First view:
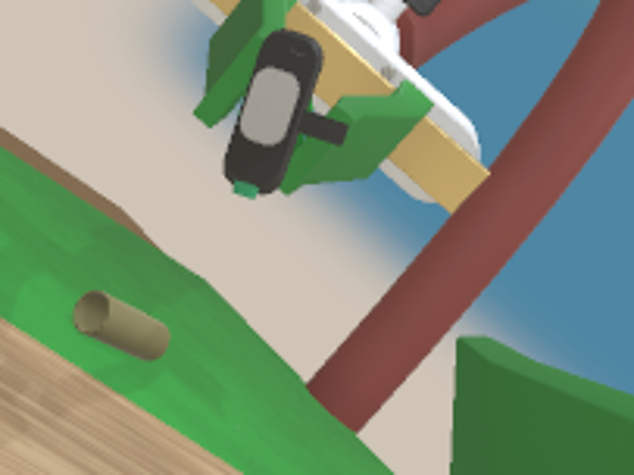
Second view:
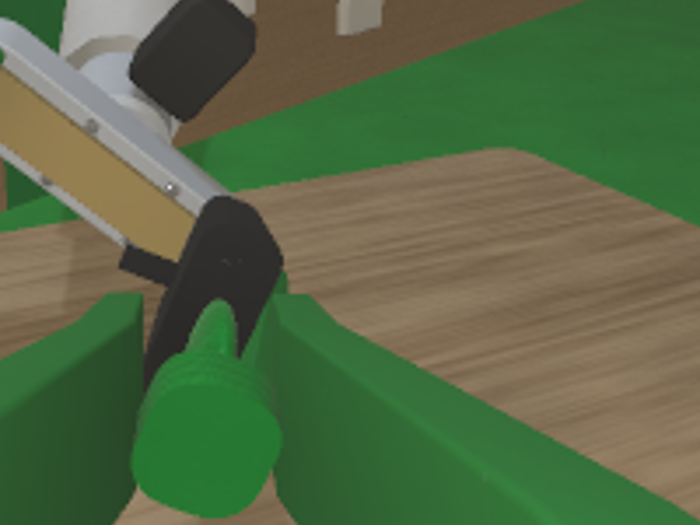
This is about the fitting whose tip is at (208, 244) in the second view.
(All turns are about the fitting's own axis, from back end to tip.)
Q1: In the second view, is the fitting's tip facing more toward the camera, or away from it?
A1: Away

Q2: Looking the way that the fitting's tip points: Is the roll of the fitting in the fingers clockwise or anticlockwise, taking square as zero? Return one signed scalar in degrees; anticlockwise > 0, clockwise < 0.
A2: -22

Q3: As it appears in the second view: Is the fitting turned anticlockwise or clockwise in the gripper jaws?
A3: Clockwise
